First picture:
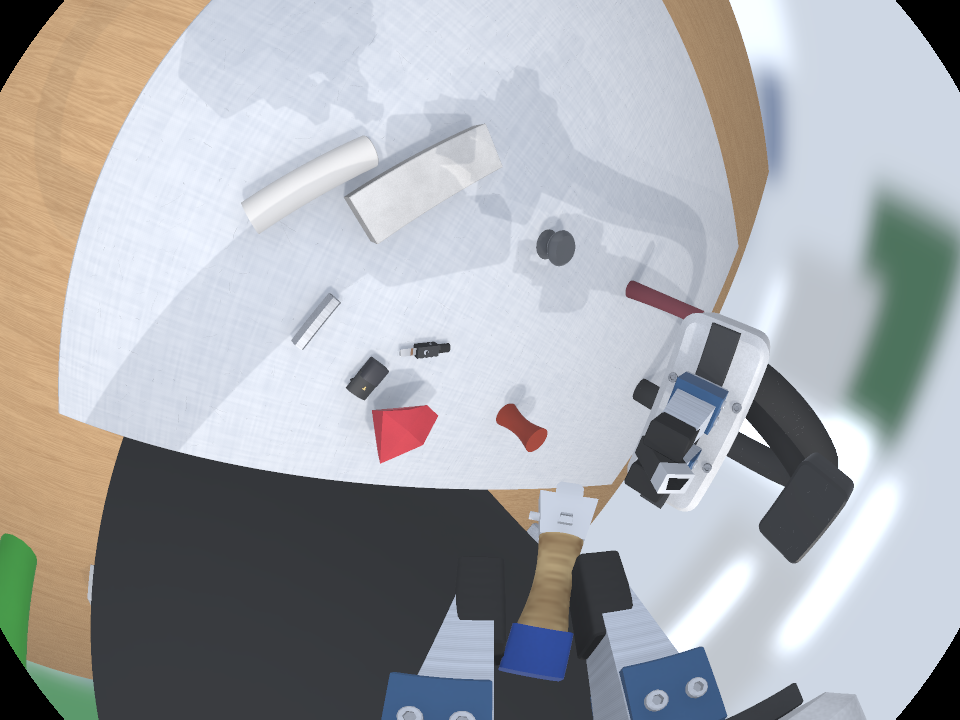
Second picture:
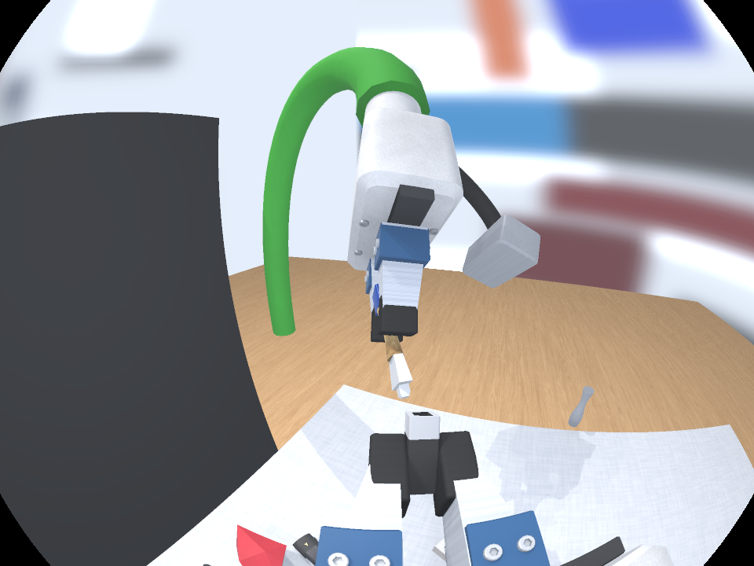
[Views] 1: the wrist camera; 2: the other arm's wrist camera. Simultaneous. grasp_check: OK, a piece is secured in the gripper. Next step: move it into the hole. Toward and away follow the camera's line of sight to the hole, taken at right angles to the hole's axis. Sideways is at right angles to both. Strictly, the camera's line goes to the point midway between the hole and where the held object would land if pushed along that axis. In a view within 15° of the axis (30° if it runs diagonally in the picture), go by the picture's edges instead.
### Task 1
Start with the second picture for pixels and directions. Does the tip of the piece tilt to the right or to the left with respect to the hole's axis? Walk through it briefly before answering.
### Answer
Tip at [404, 397]
30 mm back along its center line: [390, 336]
If it were straight, that would be at [405, 331]
The difference has a component of 15.7 px to the left
At about 2.14 px/mm, that's 15.7 / 2.14 = 7.3 mm
Its tail end leans asin(7.3 / 30) = 14° that way, so its tip points to the right
Answer: right

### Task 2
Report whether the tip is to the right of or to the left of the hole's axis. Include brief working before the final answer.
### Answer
Tip at [404, 397], hole at [421, 413]
Gap along the axis ≈ 1.8 mm
Pushed straight in, it lands at [404, 401]
Its miss has a component of 17.1 px to the left
Scale that way ≈ 2.72 px/mm
Offset = 17.1 / 2.72 = 6.3 mm
Answer: left

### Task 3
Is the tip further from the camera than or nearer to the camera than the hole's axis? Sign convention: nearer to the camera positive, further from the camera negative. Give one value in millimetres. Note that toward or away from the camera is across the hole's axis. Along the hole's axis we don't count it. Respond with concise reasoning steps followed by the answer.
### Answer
The second picture: tip at [404, 397], hole at [421, 413]
The first picture: tip at [570, 486], hole at [676, 484]
Let g be the gap along the axis, d the offset away from the second picture's camera, and s the offset to the right in the second picture
s ≈ -6.3 mm
In the second picture it looks 7.3 mm out along the axis: 0.99 g + 0.14 d + 0.01 s = 7.3
In the first picture it looks -17.1 mm out along the axis: 0.79 g - 0.52 d - 0.34 s = -17.1
Solving: g = 1.8 mm, d = 39.8 mm
Answer: -39.8

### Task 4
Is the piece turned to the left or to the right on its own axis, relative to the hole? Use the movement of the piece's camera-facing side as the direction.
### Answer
right

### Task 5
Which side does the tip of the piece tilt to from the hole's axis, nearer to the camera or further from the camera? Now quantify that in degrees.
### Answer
12 degrees nearer

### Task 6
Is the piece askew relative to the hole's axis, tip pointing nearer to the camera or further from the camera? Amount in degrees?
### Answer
12 degrees nearer

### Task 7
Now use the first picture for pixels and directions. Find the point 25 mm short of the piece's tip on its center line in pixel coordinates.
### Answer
[557, 558]

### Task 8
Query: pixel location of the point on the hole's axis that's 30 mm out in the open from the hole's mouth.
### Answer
[714, 548]

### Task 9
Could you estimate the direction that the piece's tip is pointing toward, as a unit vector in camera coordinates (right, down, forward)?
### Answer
[0.29, -0.50, 0.81]

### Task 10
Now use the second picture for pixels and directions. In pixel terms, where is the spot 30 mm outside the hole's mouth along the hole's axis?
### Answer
[422, 316]

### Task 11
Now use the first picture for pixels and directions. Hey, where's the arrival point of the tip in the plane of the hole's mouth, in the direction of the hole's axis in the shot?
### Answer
[569, 482]

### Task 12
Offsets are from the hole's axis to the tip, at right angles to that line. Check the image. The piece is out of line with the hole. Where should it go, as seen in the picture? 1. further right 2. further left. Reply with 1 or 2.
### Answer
1

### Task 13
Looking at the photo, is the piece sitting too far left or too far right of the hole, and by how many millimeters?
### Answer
Too far left, 31.2 mm
